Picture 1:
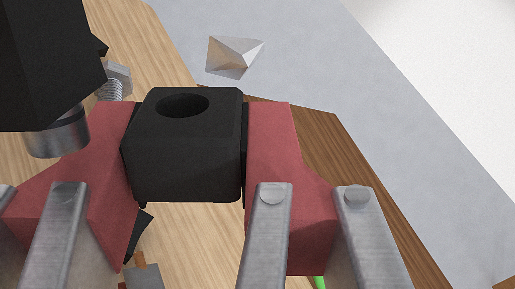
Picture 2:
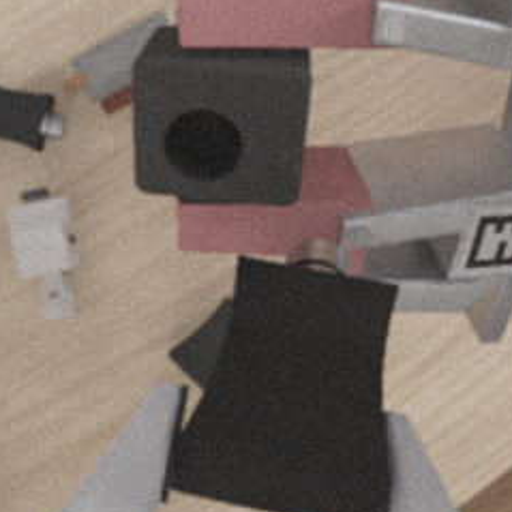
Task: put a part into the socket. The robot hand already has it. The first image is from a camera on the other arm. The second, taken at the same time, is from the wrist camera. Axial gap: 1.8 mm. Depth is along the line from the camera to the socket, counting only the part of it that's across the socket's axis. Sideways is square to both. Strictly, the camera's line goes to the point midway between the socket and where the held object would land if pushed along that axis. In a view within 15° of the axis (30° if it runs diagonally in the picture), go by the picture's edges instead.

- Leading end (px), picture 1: (60, 145)
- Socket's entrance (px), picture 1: (182, 104)
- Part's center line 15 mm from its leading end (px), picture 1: (36, 65)
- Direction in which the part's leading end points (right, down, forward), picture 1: [0.04, 0.89, 0.45]
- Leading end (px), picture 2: (318, 263)
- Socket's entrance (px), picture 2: (203, 146)
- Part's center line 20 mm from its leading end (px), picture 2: (302, 352)
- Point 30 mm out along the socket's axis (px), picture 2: (169, 270)
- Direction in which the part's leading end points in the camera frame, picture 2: [0.26, -0.49, 0.83]
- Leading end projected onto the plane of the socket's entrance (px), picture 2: (317, 257)
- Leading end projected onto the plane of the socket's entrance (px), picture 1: (63, 153)

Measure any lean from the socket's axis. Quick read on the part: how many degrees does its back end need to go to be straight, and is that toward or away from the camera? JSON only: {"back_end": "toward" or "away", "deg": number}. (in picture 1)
{"back_end": "toward", "deg": 7}

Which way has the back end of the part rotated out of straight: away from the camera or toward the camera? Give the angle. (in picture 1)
Away from the camera, 7°

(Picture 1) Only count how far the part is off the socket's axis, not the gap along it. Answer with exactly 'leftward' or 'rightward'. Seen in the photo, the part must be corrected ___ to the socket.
rightward

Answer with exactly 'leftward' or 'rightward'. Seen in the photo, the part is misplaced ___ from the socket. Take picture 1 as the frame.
leftward

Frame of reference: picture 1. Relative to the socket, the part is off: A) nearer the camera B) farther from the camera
A

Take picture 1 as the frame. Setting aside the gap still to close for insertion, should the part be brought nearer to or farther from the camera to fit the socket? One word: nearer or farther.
farther

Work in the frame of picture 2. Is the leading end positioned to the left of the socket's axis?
No

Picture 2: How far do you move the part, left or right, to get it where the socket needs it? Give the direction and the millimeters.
19.8 mm left
